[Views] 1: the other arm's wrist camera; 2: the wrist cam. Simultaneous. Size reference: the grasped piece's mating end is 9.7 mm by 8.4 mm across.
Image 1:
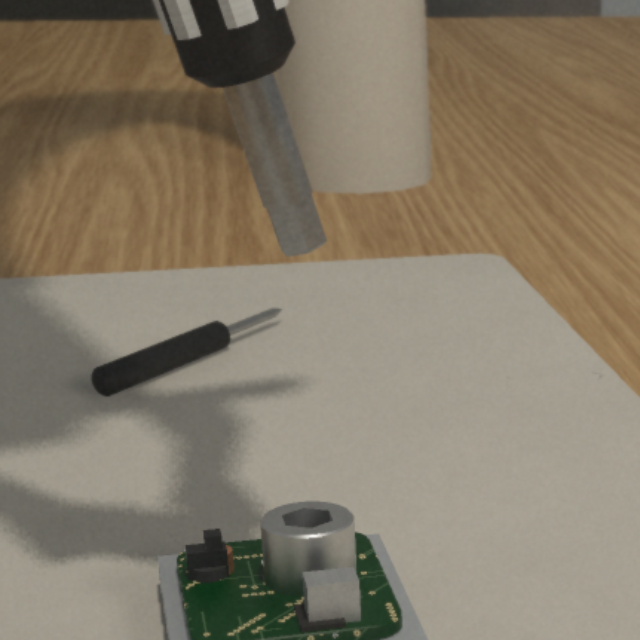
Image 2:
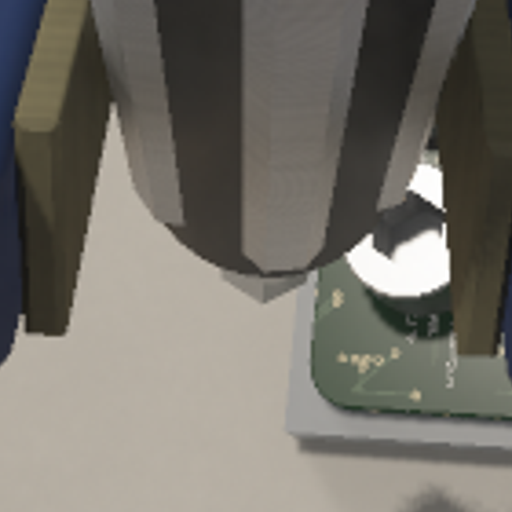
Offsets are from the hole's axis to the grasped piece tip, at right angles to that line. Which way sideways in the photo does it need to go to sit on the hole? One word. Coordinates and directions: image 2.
right
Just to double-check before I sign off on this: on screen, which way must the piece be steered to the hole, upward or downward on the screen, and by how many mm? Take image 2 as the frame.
Upward, 14 mm
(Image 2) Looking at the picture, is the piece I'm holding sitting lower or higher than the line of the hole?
lower
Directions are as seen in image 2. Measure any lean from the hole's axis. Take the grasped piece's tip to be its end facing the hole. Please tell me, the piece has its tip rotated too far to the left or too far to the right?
Too far to the left.
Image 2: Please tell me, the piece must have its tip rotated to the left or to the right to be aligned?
To the right.
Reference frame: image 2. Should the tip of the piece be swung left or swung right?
It should be swung right.
